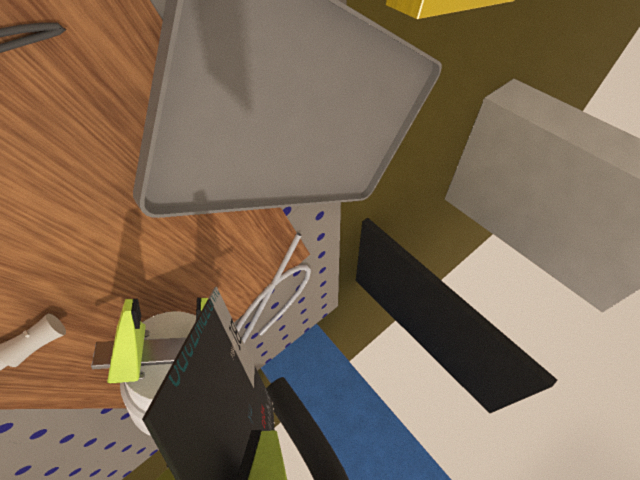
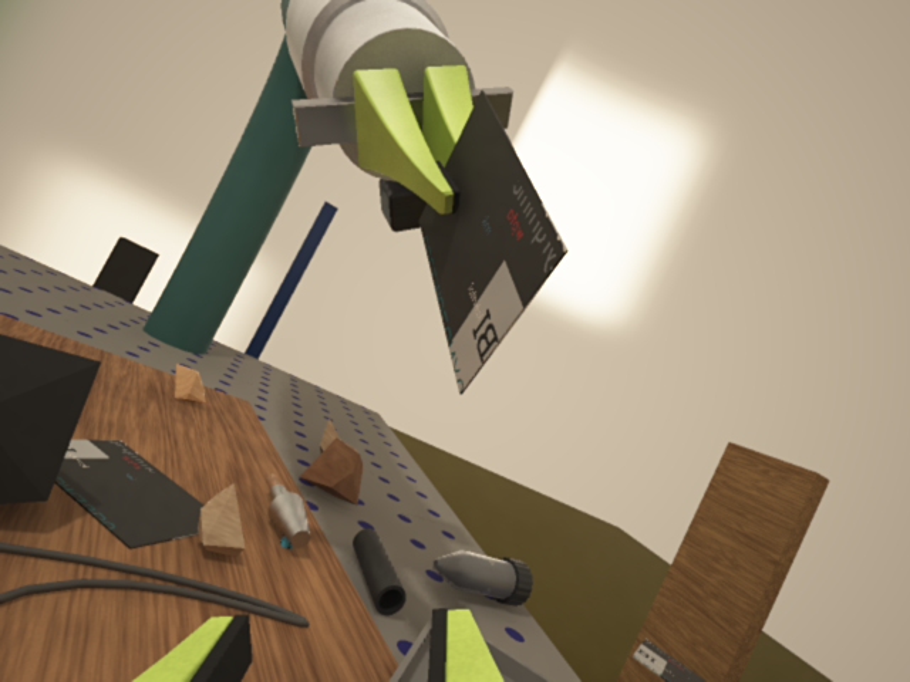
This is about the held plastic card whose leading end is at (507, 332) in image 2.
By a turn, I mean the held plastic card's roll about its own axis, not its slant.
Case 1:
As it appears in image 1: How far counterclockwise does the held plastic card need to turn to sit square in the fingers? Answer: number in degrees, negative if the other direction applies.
-21.1
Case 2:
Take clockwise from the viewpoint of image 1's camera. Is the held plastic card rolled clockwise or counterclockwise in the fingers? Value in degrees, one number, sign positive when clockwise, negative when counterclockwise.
-21.1
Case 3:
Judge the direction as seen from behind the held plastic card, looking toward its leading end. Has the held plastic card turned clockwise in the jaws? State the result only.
no
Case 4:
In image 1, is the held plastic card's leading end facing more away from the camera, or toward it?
away
